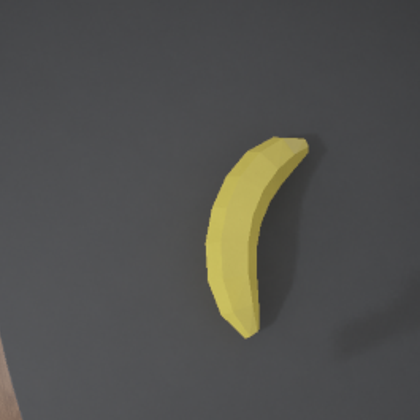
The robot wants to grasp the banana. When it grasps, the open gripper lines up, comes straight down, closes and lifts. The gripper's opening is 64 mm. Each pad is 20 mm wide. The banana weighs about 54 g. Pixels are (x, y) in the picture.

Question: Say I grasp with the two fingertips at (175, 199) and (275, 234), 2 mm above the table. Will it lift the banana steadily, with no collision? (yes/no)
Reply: yes
